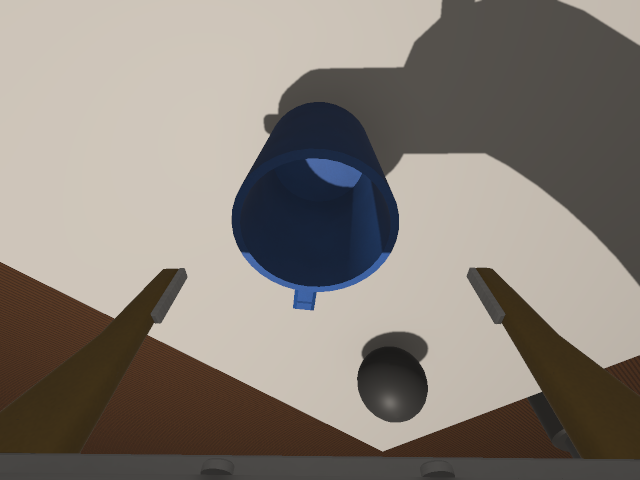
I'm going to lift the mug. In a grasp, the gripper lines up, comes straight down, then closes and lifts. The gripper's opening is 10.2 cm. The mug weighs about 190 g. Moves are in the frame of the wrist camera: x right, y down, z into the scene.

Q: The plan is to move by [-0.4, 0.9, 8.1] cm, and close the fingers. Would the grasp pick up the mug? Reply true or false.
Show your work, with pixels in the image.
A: Open fingertips: [237, 272] and [397, 271]
Their height above the table: 5.1 cm
Way in: clear.
The fingers overlap it by 3.0 cm from their tips.
Width at the pads: 1.1 cm
Once gripped, the pads press on it head-on.
Weight: about 190 g
Center of mass: [316, 192], 5.1 cm horizontally from the middle of where it's gripped
The pads can hold that.
Answer: true

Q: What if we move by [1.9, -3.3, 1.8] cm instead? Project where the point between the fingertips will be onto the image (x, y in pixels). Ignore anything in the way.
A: [369, 190]

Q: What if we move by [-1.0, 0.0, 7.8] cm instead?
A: [307, 258]
